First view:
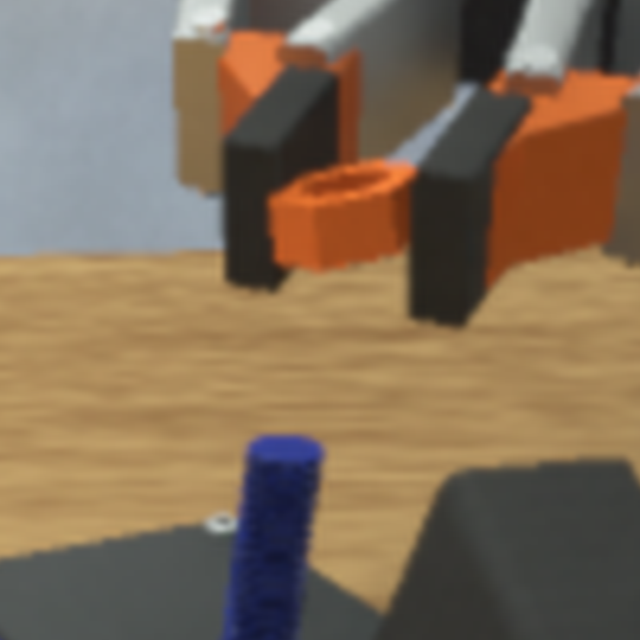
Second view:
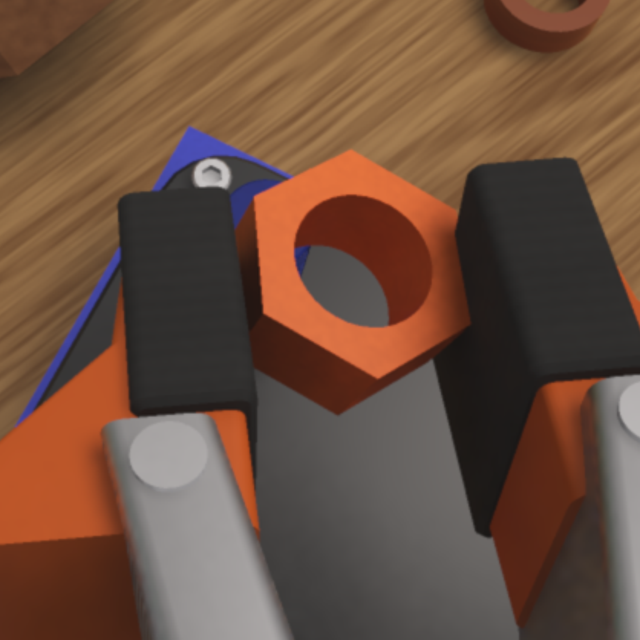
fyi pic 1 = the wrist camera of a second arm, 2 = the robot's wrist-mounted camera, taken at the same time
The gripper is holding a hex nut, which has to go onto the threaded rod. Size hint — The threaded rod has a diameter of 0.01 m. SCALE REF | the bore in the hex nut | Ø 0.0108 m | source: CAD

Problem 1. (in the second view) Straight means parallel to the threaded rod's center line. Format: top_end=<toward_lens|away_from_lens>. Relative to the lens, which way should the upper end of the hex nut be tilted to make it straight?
top_end=toward_lens
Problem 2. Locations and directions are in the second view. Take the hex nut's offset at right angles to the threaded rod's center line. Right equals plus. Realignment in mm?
-7.0 mm
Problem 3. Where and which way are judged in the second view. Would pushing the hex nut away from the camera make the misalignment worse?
No
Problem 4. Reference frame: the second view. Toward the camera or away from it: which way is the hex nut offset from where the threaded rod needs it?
Toward
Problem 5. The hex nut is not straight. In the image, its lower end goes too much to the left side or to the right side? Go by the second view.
left
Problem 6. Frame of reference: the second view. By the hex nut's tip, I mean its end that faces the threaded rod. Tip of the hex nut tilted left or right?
Left
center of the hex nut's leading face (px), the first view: (352, 248)
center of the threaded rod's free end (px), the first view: (286, 447)
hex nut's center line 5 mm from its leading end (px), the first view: (348, 210)
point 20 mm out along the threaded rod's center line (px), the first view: (306, 294)
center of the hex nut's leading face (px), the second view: (325, 306)
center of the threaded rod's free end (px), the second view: (267, 222)
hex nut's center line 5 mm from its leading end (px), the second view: (347, 279)
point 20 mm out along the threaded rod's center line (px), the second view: (287, 130)
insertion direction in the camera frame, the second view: [-0.02, 0.28, 0.96]
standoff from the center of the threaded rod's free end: 21.4 mm
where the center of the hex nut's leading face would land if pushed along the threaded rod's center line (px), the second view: (296, 377)
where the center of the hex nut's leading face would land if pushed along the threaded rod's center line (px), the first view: (329, 408)
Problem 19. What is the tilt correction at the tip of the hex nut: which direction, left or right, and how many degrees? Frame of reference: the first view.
Left, 13°
